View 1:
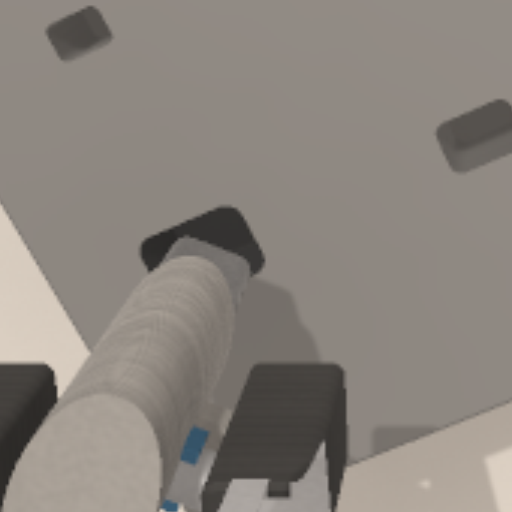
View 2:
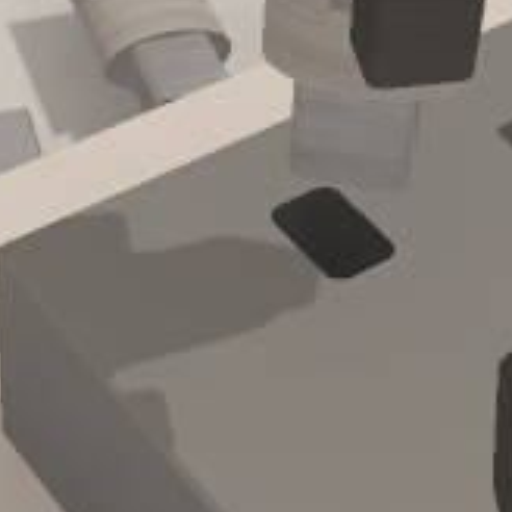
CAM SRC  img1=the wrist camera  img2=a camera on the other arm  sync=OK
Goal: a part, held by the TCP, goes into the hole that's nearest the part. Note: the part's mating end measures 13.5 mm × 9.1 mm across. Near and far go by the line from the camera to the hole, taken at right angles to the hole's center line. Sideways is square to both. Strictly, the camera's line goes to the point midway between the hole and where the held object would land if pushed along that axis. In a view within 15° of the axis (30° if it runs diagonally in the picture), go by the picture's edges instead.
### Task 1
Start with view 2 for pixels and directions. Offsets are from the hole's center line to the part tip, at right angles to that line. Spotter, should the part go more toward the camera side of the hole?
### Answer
No
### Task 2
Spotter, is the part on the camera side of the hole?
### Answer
Yes
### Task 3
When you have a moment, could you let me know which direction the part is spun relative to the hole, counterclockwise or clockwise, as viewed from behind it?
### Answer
Counterclockwise
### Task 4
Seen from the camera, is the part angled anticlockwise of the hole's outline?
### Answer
Yes
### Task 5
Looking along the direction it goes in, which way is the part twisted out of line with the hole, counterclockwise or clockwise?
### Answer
It's twisted 42.7° counterclockwise out of line.
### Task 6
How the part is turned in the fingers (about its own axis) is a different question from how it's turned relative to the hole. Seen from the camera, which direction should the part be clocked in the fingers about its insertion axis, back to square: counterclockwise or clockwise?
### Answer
counterclockwise
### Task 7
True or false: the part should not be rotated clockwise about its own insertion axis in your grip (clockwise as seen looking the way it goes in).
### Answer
True
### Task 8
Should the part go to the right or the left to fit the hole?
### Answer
It should go to the left.
